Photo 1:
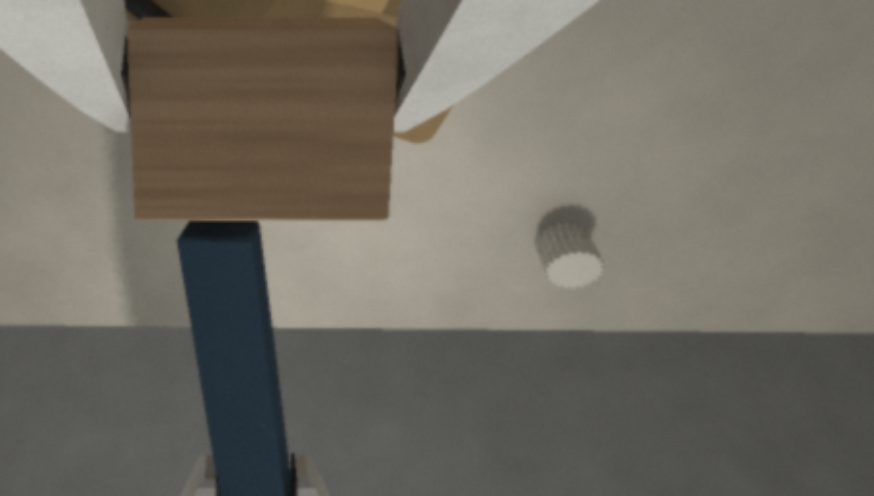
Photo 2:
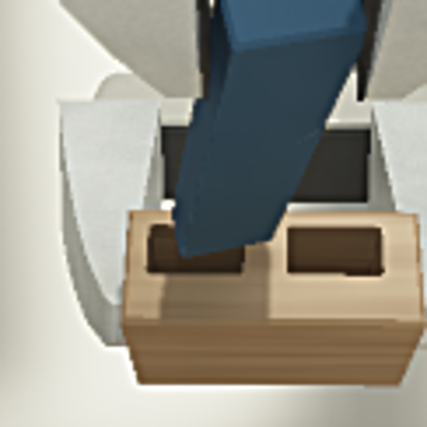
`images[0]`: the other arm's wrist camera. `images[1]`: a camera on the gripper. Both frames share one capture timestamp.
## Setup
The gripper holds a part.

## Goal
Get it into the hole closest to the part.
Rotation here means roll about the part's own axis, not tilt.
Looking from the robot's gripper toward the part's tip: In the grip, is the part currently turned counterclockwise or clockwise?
counterclockwise

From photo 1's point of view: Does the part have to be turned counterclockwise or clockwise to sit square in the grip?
counterclockwise

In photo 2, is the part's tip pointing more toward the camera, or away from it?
away

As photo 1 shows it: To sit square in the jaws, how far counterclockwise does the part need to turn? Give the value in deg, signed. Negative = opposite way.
14

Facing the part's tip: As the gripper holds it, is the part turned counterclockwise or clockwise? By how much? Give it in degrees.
14° clockwise
